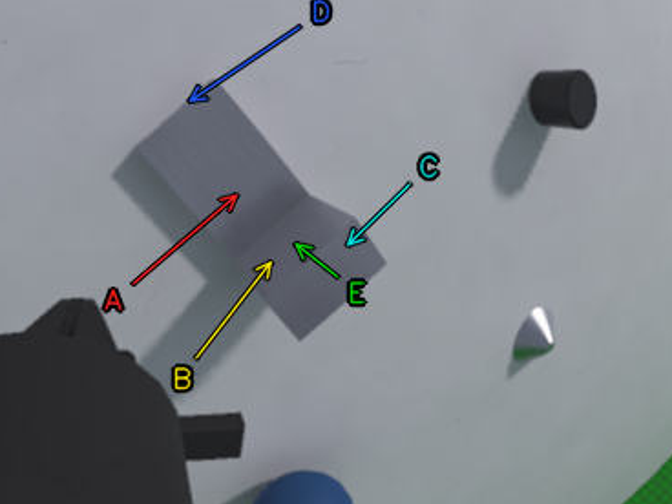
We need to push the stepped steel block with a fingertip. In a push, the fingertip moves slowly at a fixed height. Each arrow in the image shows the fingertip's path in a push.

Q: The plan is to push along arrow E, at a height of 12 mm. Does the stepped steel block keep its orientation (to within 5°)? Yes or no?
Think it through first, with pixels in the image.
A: The push goes from (337, 276) to (296, 244).
In the image, it goes mostly left.
The center of mass is at (276, 228). Projected to the push's height, it's at (270, 224).
The push's line passes through the center of mass.
Pushing left, through the center of mass, slides it with almost no turn.
Answer: Yes
